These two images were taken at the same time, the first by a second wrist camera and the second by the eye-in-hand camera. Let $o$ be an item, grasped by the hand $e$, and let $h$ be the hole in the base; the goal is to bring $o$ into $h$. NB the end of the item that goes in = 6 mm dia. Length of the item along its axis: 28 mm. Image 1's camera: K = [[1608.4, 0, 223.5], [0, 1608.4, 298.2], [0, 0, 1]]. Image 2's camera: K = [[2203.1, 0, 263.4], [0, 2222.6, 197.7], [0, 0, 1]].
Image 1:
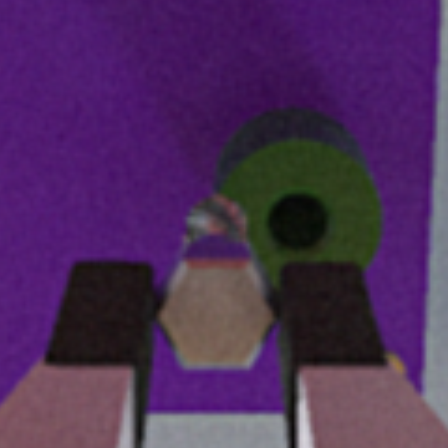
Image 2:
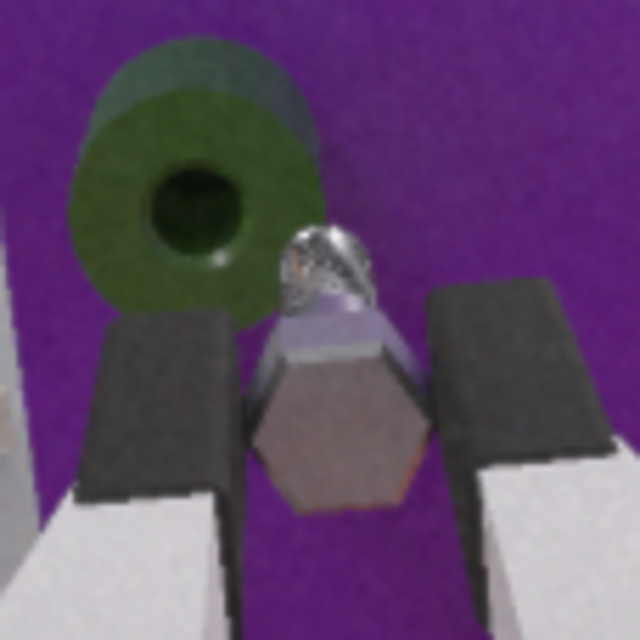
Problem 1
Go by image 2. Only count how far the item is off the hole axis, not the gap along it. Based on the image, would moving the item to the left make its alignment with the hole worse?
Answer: No
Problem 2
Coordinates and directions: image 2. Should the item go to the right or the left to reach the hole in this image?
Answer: The left
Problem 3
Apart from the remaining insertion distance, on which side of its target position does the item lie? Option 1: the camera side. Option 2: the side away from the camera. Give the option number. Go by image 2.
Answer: 2
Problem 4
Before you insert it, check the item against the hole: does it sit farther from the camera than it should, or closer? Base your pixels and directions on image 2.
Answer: Farther
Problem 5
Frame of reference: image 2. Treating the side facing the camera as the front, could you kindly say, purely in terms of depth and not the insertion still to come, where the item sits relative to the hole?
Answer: Behind it
